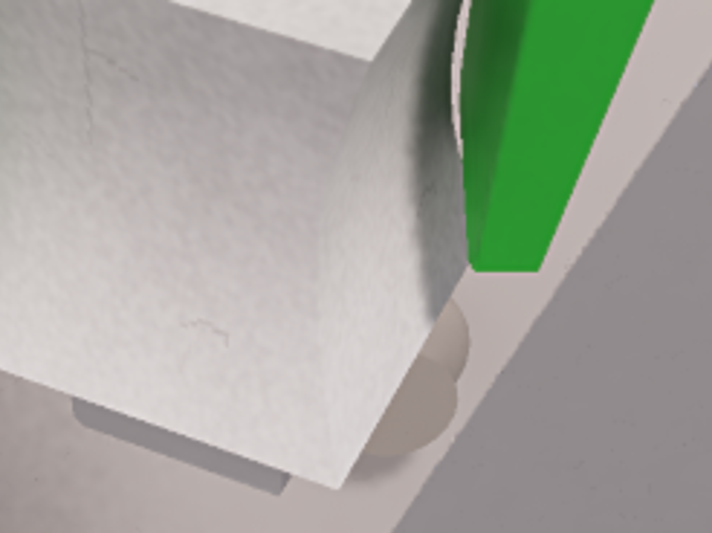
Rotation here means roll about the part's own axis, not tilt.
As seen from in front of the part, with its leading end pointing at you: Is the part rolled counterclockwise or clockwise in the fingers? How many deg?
counterclockwise, 25.2°
